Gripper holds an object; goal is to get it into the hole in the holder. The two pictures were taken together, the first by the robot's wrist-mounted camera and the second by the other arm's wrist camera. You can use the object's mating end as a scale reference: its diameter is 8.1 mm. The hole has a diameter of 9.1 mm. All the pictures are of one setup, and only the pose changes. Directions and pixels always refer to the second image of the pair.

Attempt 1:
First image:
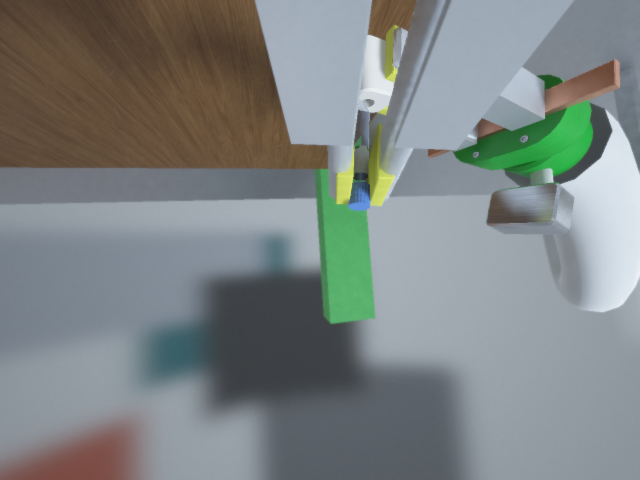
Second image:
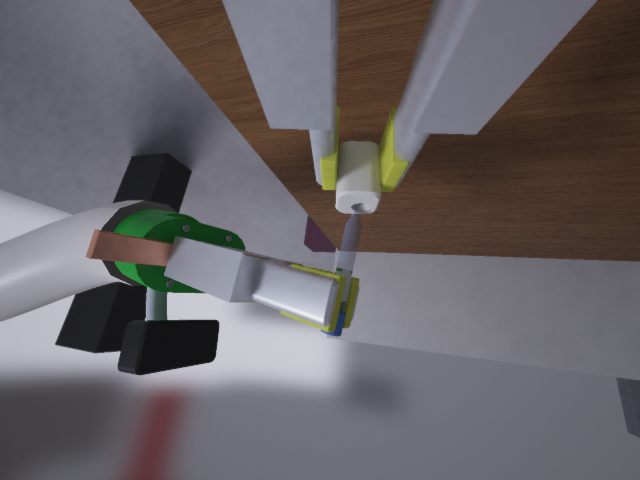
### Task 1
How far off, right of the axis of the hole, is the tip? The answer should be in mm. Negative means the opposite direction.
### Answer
-2

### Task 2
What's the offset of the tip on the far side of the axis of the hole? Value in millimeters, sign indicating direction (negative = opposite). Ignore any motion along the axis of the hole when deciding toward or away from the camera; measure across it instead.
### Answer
4

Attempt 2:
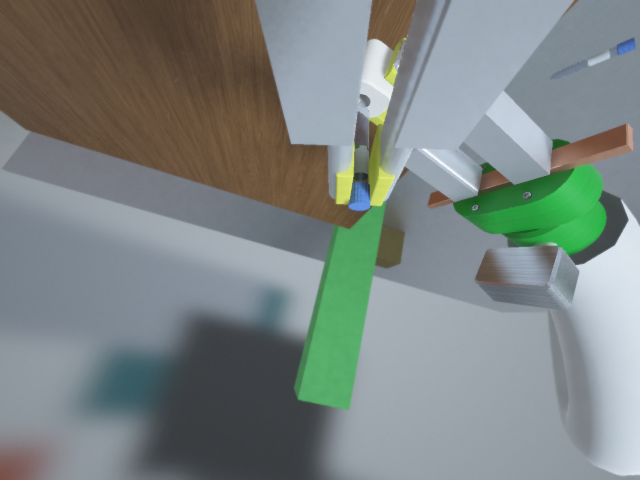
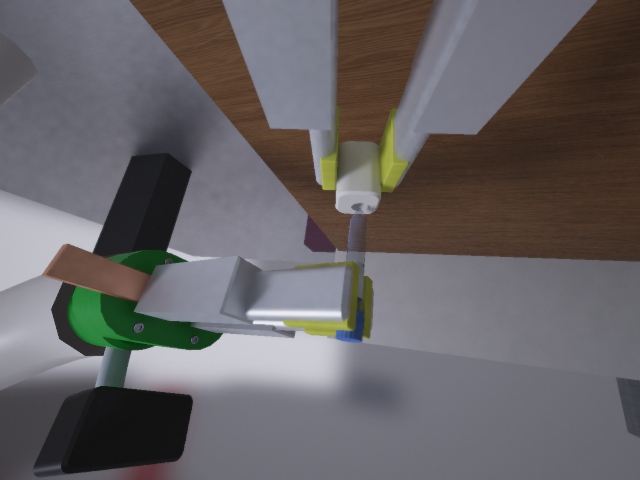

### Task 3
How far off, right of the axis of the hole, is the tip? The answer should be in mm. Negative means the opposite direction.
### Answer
0

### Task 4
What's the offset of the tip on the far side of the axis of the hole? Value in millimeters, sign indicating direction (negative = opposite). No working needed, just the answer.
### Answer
0

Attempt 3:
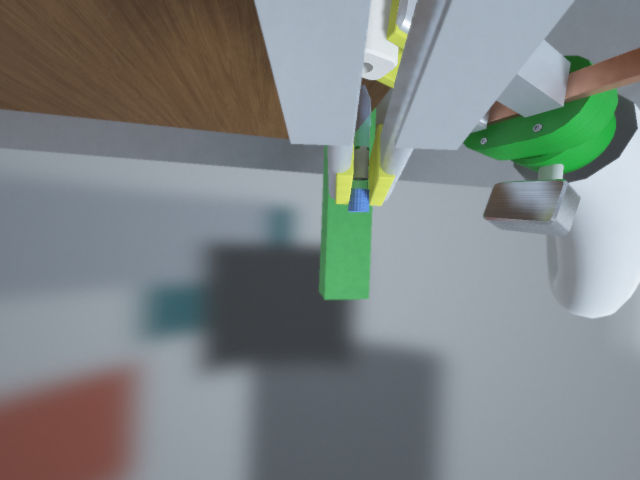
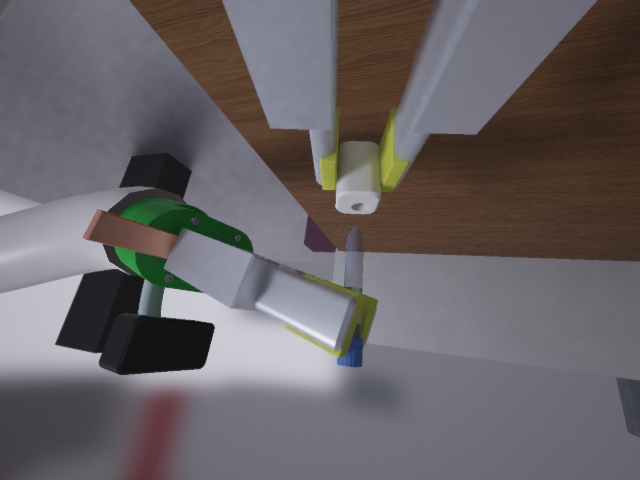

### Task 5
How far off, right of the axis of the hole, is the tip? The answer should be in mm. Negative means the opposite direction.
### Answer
-2

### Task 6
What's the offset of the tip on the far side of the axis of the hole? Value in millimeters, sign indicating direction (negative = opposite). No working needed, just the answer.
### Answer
1
